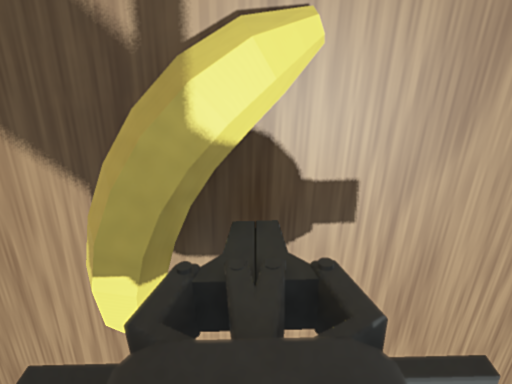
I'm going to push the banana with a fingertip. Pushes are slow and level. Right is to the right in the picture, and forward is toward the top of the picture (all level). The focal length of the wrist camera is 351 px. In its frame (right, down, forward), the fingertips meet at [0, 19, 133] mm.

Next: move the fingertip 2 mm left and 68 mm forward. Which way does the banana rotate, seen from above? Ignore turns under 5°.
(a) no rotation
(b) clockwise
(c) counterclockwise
c

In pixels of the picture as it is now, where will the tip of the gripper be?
[250, 49]
